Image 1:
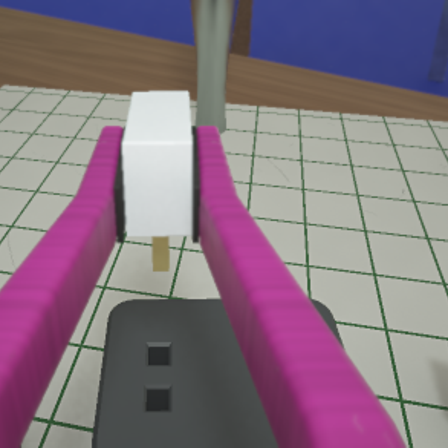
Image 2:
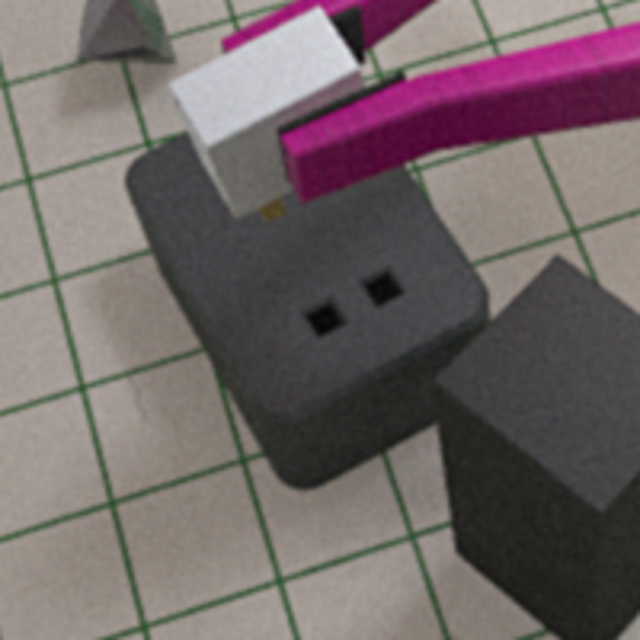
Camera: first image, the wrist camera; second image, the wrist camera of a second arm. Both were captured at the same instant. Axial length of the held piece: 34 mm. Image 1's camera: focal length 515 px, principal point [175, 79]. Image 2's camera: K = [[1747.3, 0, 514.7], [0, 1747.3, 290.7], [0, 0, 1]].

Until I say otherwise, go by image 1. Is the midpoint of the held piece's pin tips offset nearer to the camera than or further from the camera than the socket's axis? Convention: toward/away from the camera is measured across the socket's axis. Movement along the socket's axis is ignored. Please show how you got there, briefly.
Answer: Image 1: lower end at [161, 247], socket at [158, 374]
Image 2: lower end at [304, 192], socket at [353, 302]
Let g be the gap along the axis, d the offset away from image 1's camera, and s the offset to the right in image 1
s ≈ 1.6 mm
In image 1 it looks 25.5 mm out along the axis: 0.58 g + 0.81 d - 0.01 s = 25.5
In image 2 it looks 19.0 mm out along the axis: 0.49 g - 0.29 d + 0.82 s = 19.0
Solving: g = 38.4 mm, d = 4.0 mm
So: further
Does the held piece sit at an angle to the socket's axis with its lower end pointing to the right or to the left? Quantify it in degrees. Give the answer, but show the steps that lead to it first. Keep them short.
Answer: Lower end at [161, 247]
30 mm back along its center line: [159, 131]
If it were straight, that would be at [159, 135]
The difference has a component of 0.3 px to the left
At about 4.78 px/mm, that's 0.3 / 4.78 = 0.1 mm
Its top leans asin(0.1 / 30) = 0° that way
So: 0°
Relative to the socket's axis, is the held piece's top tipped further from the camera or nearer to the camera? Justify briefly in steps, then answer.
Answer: Lower end at [161, 247]
30 mm back along its center line: [159, 131]
If it were straight, that would be at [159, 135]
The difference has a component of 4.4 px further from the camera
At about 2.44 px/mm, that's 4.4 / 2.44 = 1.8 mm
Its top leans asin(1.8 / 30) = 3° that way, so its lower end points nearer to the camera
So: further
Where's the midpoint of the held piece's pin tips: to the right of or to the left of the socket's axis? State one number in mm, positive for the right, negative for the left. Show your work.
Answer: Lower end at [161, 247], socket at [158, 374]
Gap along the axis ≈ 38.6 mm
Pushed straight in, it lands at [163, 361]
Its miss has a component of 6.1 px to the right
Scale that way ≈ 3.85 px/mm
Offset = 6.1 / 3.85 = 1.6 mm
So: +1.6
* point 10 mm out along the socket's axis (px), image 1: [157, 347]
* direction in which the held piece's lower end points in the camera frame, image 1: [0.01, 0.93, 0.36]
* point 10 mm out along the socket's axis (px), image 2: [347, 275]
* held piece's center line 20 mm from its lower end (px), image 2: [281, 126]
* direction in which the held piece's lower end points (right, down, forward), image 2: [0.07, 0.45, 0.89]
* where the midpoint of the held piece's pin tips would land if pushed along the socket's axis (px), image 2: [331, 305]
